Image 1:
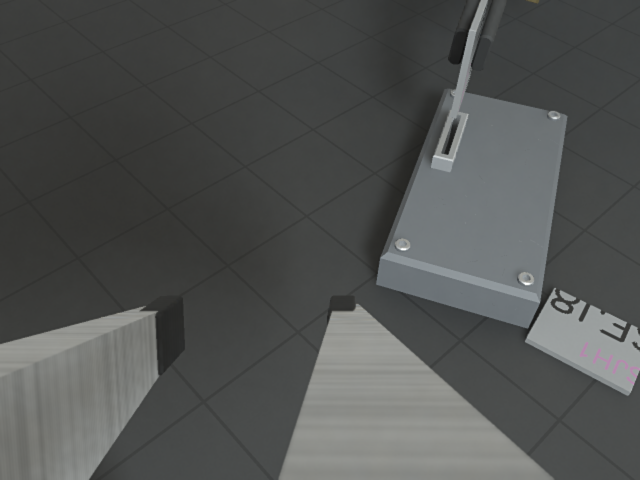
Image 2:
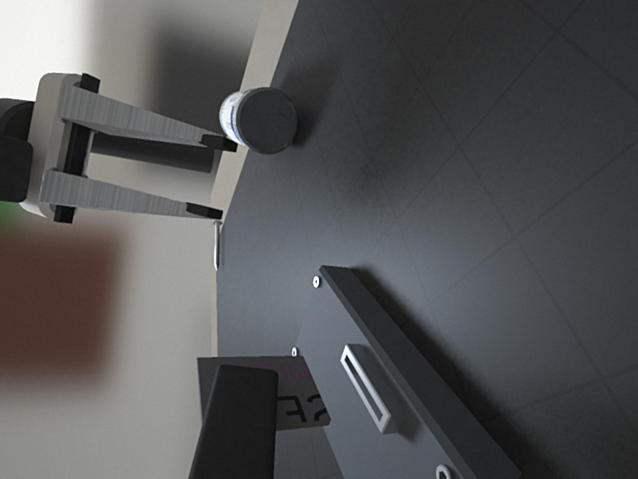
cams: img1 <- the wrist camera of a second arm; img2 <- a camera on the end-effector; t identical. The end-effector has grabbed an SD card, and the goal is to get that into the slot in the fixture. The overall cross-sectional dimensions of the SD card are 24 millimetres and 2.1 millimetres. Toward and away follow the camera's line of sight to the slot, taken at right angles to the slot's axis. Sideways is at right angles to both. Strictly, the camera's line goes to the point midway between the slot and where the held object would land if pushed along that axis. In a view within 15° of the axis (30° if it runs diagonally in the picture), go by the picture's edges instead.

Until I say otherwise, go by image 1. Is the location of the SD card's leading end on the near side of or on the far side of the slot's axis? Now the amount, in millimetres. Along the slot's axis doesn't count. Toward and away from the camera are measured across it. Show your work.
Image 1: leading end at (459, 98), slot at (451, 133)
Image 2: leading end at (315, 387), slot at (361, 384)
Let g be the gap along the axis, d the offset away from image 1's camera, and s the offset to the right in image 1
s ≈ 0.0 mm
In image 1 it looks 12.2 mm out along the axis: 0.8 g + 0.6 d = 12.2
In image 2 it looks 13.2 mm out along the axis: 0.85 g - 0.39 d + 0.36 s = 13.2
Solving: g = 15.4 mm, d = -0.2 mm
Answer: 0.2 mm to the near side
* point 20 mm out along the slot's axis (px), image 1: (462, 86)
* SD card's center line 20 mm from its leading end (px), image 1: (471, 46)
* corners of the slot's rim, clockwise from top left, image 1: (454, 113), (461, 115), (448, 155), (440, 153)
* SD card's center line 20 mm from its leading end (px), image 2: (246, 391)
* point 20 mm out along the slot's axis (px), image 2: (300, 388)
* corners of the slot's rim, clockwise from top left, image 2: (346, 353), (383, 415), (379, 422), (344, 360)
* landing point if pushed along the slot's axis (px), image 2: (361, 384)
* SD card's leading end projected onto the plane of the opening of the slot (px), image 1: (451, 134)

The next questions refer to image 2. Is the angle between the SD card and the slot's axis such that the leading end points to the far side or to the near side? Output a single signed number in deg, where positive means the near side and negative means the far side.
0
